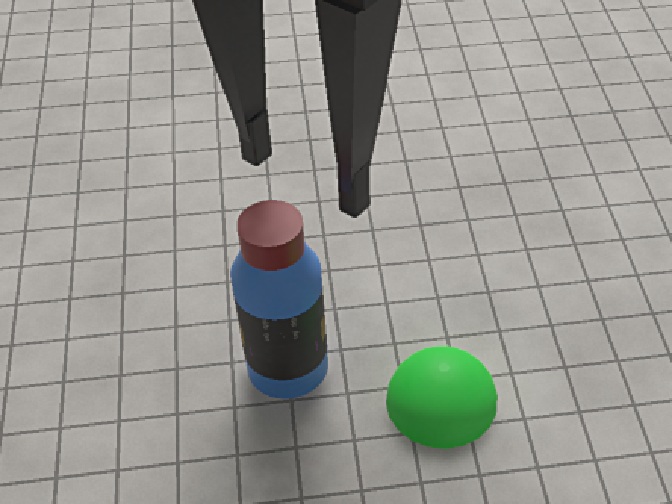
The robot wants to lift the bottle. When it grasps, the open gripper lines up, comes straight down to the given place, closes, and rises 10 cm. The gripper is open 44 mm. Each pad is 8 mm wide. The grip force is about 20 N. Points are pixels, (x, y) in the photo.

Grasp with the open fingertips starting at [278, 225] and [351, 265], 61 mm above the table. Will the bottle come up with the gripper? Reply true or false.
false
